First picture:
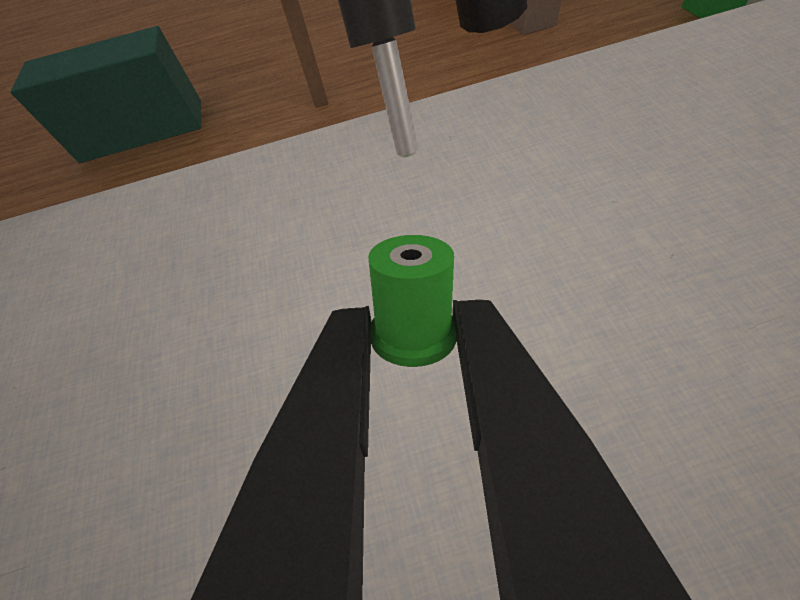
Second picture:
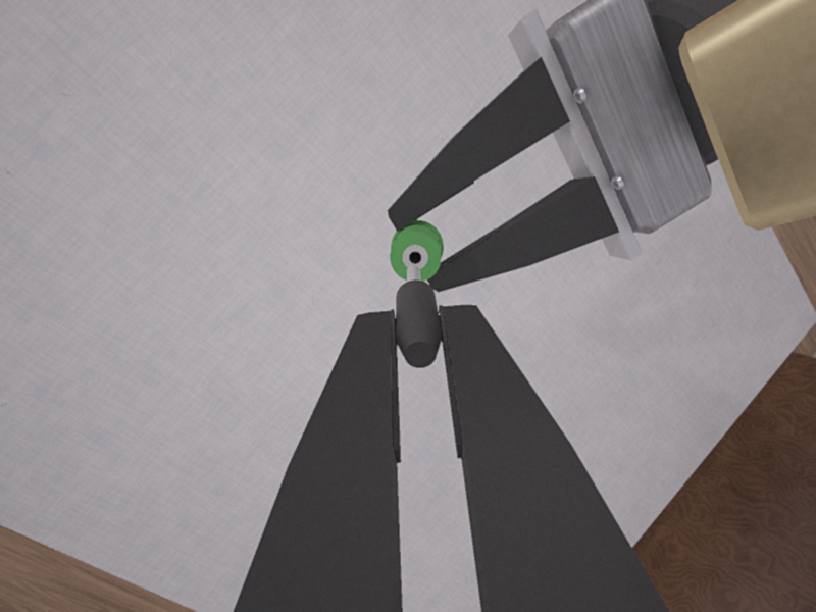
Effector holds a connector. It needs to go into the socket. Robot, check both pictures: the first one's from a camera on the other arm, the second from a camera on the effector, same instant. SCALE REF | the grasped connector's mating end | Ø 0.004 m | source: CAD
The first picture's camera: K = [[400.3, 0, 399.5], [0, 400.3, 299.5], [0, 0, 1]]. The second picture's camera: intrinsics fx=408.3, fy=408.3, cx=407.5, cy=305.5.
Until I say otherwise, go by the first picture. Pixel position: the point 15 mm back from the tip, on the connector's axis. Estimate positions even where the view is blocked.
(387, 60)

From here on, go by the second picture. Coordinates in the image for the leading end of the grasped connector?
(413, 270)

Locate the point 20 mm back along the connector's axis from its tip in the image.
(415, 301)

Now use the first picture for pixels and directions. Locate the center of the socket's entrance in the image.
(411, 254)

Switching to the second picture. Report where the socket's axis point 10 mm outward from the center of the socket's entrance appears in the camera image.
(414, 263)

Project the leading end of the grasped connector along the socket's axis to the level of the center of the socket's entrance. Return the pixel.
(415, 257)

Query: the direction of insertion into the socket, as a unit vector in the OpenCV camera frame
[0.05, -0.31, 0.95]

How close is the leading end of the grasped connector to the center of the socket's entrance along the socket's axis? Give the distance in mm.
21 mm

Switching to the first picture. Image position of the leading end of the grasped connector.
(408, 154)

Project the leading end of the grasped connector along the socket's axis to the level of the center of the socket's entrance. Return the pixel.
(411, 255)

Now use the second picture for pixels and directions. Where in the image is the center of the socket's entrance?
(415, 257)

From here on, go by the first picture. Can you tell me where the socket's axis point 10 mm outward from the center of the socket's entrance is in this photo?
(409, 210)

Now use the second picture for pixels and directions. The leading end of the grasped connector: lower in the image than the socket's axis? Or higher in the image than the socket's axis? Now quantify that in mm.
0 mm

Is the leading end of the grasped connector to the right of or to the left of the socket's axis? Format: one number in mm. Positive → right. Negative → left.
0

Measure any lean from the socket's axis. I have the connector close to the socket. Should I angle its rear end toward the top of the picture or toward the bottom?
Top

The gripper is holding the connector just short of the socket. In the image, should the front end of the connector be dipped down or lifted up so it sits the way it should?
down

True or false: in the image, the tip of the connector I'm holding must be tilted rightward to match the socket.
True

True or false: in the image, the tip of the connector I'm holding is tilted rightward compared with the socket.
False
